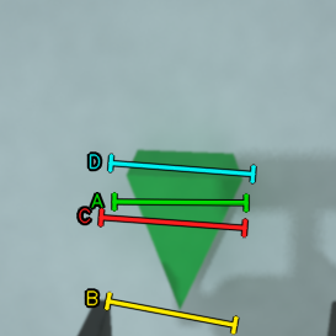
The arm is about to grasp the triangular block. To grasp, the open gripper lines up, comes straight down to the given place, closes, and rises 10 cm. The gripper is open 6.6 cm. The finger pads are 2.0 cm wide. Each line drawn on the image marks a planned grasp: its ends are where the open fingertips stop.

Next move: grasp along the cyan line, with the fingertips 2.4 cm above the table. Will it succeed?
Yes.
